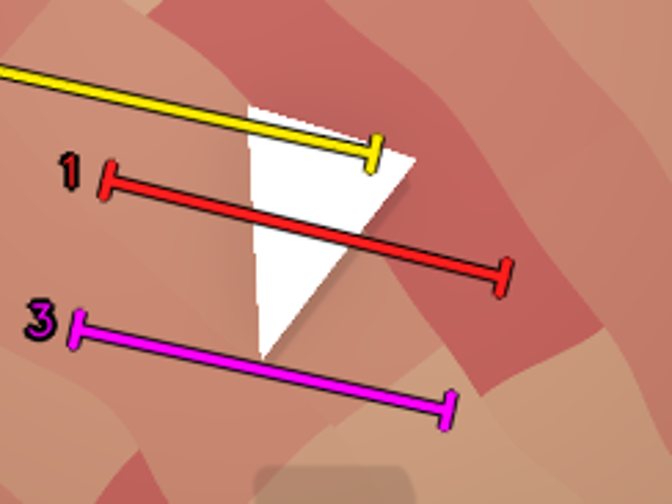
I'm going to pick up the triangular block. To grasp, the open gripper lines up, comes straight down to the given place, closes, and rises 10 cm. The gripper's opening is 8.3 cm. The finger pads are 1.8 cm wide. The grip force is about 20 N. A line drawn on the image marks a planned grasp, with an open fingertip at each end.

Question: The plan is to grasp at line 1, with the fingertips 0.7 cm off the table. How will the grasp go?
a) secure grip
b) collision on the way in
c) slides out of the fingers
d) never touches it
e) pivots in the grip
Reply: a
